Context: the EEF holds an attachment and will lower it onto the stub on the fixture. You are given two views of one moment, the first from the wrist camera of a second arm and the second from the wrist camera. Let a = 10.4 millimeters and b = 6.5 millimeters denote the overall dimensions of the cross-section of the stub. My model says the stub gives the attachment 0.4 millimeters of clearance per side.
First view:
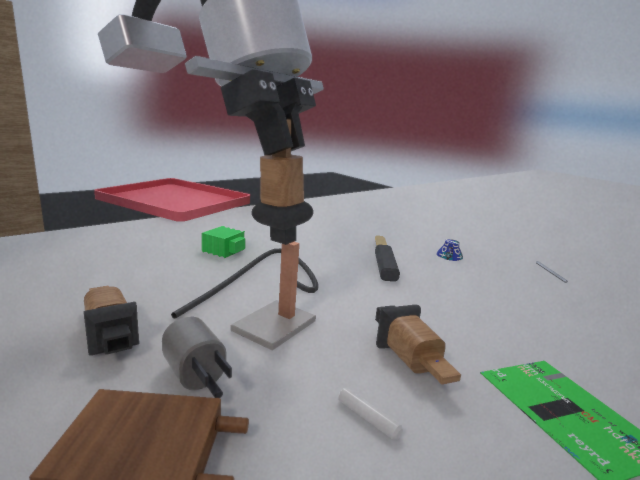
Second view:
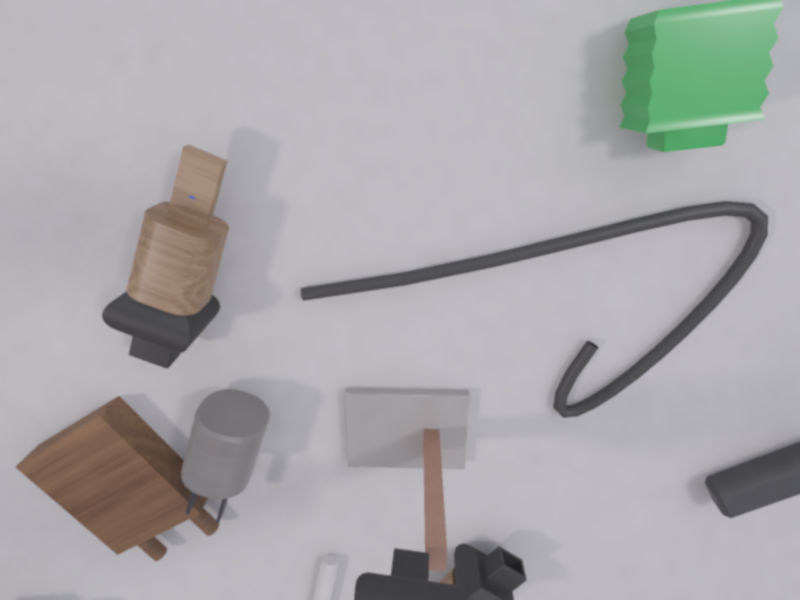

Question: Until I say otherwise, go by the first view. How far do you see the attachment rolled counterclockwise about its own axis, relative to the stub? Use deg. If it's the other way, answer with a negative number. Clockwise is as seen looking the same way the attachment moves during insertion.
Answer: -5

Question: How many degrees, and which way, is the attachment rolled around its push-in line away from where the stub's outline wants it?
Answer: 5° clockwise.

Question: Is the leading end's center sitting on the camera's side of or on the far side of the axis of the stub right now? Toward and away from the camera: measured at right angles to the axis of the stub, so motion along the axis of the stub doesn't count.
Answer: Camera's side

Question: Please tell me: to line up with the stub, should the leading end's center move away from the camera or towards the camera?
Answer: Away
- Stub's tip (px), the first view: [290, 242]
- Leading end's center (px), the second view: [409, 567]
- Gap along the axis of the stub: 3.3 mm

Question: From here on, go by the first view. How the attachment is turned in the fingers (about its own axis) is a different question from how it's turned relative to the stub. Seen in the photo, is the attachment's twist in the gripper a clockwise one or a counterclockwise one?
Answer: It's a clockwise twist.

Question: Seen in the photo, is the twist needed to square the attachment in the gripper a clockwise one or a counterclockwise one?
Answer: It's a counterclockwise twist.
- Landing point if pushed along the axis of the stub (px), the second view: [409, 558]

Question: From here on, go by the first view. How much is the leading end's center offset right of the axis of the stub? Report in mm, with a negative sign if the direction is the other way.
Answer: -5.1

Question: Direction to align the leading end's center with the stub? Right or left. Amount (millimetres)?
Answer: 5.1 mm right
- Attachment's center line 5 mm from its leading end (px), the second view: [408, 582]

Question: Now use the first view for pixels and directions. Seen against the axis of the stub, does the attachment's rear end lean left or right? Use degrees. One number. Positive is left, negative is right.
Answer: 4

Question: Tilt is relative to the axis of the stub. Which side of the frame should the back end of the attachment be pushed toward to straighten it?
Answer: Right
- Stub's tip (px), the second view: [436, 559]
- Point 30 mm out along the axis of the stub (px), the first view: [293, 200]
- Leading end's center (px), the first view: [283, 240]
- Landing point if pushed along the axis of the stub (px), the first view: [283, 245]
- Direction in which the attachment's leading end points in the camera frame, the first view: [-0.01, 0.94, 0.34]
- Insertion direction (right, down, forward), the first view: [-0.08, 0.94, 0.32]
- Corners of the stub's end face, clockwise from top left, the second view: [425, 546], [447, 547], [446, 571], [425, 570]
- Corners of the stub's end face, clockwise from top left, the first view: [281, 241], [287, 239], [299, 243], [293, 245]
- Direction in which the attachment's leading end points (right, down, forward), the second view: [0.08, -0.35, 0.93]

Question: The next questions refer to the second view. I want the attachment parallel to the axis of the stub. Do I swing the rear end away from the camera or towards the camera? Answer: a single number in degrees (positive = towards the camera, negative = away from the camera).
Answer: -3

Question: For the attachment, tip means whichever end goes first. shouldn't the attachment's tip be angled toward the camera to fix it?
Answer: yes
